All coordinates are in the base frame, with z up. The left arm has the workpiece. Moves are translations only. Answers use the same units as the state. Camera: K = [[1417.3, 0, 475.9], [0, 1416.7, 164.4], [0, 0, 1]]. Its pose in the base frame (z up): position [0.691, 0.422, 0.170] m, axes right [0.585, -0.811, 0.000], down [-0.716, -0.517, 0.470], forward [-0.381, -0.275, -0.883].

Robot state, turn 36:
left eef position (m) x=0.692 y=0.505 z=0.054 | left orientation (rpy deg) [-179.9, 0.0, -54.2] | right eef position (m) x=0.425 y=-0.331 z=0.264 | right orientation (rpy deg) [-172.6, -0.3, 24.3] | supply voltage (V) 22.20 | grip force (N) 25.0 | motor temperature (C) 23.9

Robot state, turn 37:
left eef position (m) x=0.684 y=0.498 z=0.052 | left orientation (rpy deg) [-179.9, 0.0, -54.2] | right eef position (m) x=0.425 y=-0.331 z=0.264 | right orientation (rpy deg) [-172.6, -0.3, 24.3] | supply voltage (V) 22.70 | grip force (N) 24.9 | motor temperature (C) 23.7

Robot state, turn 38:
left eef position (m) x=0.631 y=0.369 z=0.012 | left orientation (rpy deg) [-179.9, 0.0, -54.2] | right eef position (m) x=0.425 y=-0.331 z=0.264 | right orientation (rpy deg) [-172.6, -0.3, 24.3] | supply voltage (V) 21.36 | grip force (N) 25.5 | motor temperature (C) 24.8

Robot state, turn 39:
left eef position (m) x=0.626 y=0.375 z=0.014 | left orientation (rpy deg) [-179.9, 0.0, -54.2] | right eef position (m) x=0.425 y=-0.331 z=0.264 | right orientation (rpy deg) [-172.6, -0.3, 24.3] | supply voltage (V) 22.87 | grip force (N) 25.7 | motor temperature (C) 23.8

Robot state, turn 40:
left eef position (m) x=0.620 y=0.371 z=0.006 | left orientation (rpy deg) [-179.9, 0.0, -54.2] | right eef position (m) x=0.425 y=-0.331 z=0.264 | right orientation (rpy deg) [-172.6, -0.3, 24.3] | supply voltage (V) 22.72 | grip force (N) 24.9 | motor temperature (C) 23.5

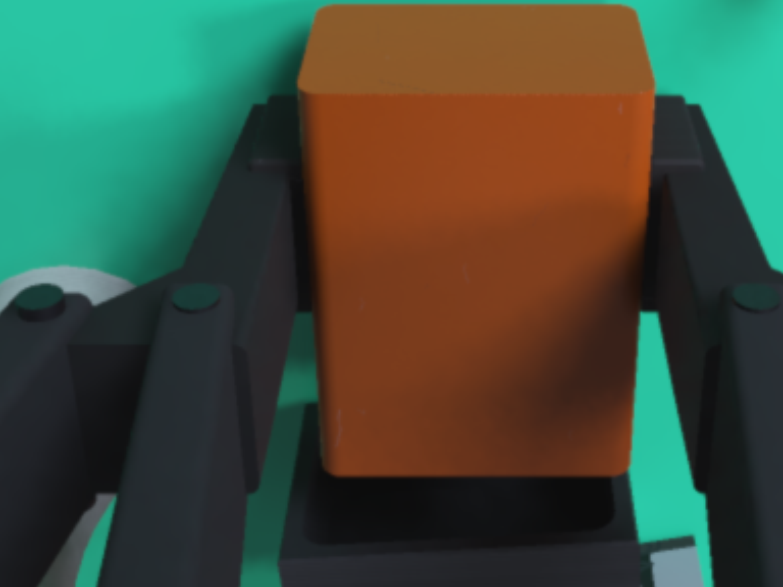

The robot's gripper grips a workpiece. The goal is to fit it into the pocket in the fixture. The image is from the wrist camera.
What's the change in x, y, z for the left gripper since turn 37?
x=-0.064 y=-0.127 z=-0.046

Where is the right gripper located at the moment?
x=0.425 y=-0.331 z=0.264

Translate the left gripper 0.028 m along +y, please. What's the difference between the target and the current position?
x=0.000 y=0.028 z=0.000
